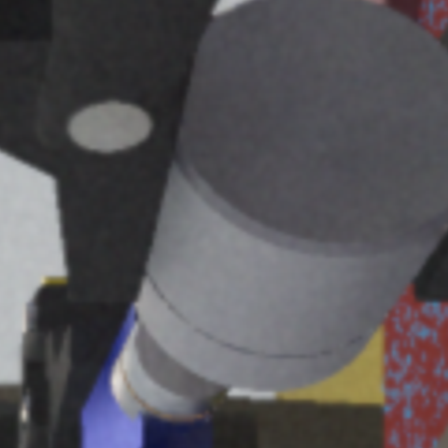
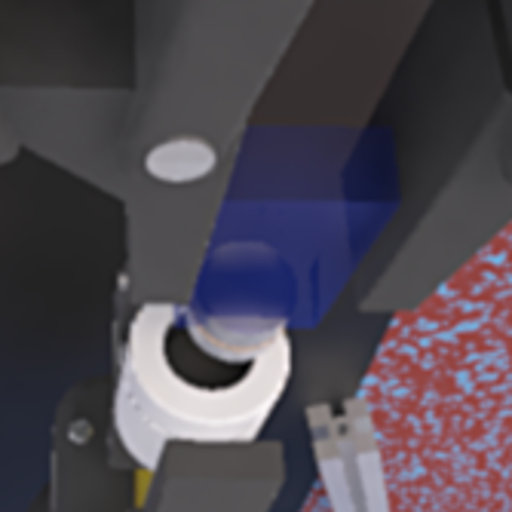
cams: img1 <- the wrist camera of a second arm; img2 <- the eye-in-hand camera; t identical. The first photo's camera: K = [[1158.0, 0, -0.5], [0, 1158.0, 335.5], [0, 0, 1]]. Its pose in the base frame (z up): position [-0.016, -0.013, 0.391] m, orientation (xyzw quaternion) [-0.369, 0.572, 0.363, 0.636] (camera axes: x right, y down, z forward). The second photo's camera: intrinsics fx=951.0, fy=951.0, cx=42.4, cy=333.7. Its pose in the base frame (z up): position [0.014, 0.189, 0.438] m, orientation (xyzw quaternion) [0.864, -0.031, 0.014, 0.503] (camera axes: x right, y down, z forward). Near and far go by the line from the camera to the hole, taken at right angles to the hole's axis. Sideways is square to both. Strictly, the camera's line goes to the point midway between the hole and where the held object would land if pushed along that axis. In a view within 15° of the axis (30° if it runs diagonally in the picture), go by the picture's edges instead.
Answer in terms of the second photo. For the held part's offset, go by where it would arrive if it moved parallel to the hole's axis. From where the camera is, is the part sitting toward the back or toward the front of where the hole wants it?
front
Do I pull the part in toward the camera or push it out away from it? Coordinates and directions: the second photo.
Push it out away from the camera, 3.1 mm.
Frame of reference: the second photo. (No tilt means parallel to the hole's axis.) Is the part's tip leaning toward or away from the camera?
It's leaning away from the camera.
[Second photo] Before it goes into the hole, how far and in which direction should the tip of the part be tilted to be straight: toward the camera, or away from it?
7° toward the camera
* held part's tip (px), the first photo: (188, 347)
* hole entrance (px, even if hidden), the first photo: (254, 275)
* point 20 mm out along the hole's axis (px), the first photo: (215, 367)
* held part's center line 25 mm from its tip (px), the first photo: (132, 439)
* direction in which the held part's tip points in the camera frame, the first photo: [0.12, -0.44, -0.89]
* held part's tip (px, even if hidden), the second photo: (233, 317)
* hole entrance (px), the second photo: (209, 348)
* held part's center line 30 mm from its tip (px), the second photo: (287, 198)
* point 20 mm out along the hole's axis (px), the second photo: (237, 273)
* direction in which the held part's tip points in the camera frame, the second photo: [0.02, 0.35, 0.94]
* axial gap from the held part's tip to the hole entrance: 15.4 mm
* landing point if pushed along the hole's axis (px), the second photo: (211, 371)
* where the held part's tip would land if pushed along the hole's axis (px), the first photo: (215, 274)
